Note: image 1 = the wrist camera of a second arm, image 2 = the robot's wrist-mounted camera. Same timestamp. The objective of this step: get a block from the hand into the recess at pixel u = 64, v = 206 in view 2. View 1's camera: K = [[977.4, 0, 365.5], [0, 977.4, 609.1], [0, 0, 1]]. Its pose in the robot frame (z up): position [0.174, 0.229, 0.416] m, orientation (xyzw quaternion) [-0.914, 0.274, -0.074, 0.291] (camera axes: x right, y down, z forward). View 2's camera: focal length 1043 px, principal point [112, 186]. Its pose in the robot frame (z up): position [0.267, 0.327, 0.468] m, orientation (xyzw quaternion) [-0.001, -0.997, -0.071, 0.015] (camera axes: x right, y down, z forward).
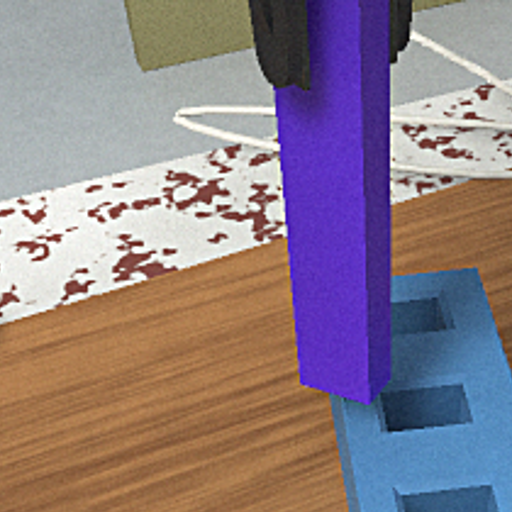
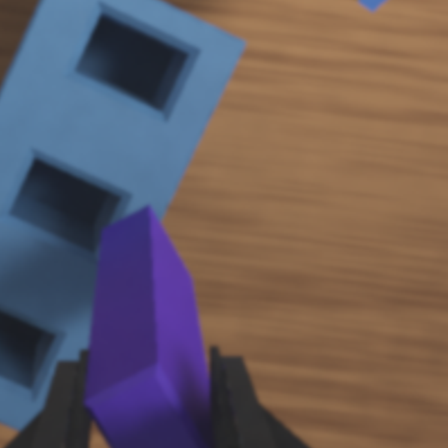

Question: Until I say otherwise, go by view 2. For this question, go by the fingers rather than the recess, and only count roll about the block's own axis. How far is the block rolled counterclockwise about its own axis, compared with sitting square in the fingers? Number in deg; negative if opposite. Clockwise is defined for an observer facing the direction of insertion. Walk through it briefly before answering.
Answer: Across its tip, its midline runs from [128, 262] to [166, 241]
Square in the fingers, that would run from [125, 252] to [169, 251]
So it's rolled about 27° counterclockwise
Answer: 27

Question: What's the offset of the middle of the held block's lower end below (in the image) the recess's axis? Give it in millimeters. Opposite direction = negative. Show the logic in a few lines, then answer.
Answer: Tip at [147, 252], recess at [64, 206]
Gap along the axis ≈ 7.6 mm
Pushed straight in, it lands at [144, 244]
Its miss has a component of 37.9 px down in the image
Scale that way ≈ 4.97 px/mm
Offset = 37.9 / 4.97 = 7.6 mm
Answer: 7.6

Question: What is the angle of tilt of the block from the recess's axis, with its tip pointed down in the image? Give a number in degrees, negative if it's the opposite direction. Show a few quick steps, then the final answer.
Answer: Tip at [147, 252]
50 mm back along its center line: [150, 349]
If it were straight, that would be at [169, 323]
The difference has a component of 26.3 px down in the image
At about 6.71 px/mm, that's 26.3 / 6.71 = 3.9 mm
Its rear end leans asin(3.9 / 50) = 4° that way, so its tip points up in the image
Answer: -4

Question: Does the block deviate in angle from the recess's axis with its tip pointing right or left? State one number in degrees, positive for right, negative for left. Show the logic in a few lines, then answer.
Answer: Tip at [147, 252]
50 mm back along its center line: [150, 349]
If it were straight, that would be at [169, 323]
The difference has a component of 18.2 px left
At about 6.91 px/mm, that's 18.2 / 6.91 = 2.6 mm
Its rear end leans asin(2.6 / 50) = 3° that way, so its tip points right
Answer: 3

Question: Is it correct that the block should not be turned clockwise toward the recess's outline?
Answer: Yes

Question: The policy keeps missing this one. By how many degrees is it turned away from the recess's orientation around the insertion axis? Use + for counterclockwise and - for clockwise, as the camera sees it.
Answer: -36°

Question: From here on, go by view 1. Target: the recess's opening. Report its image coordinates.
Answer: [425, 402]

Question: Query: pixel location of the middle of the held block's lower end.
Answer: [346, 384]

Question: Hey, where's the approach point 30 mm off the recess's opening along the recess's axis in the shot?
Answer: [429, 288]

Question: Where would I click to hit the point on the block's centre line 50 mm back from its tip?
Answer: [335, 150]

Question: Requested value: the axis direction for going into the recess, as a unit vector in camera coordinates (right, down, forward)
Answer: [0.02, 0.57, 0.82]

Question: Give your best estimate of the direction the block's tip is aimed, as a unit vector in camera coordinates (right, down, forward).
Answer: [0.02, 0.65, 0.76]

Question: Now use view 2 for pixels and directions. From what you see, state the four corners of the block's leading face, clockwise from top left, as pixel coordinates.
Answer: [109, 229], [147, 209], [184, 274], [146, 294]

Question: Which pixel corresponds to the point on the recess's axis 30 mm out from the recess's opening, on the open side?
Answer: [62, 235]

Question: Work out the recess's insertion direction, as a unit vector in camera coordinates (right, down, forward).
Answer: [-0.03, -0.14, 0.99]

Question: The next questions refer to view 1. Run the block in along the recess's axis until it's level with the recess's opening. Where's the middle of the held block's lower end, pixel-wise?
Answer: [347, 410]
